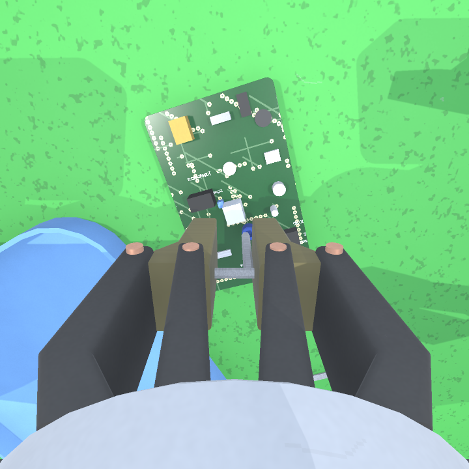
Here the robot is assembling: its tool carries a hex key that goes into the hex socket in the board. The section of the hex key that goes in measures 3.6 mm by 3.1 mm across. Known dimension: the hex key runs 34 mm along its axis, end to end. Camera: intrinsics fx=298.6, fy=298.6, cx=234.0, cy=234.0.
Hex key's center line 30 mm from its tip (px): (248, 269)
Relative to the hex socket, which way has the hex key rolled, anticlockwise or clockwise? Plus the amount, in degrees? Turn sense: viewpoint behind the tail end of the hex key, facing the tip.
Can't tell exactly from this view: probably between 24.0° clockwise and 9.0° anticlockwise. I'd look again from closer, or from another side.
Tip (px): (245, 235)
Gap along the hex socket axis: 7.0 mm
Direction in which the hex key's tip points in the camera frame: [0.00, -0.39, 0.92]
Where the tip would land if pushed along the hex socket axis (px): (245, 229)
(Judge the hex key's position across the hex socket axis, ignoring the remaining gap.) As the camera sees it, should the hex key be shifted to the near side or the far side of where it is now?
the far side
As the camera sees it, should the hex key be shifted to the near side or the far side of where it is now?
the far side
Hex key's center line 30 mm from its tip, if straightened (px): (245, 269)
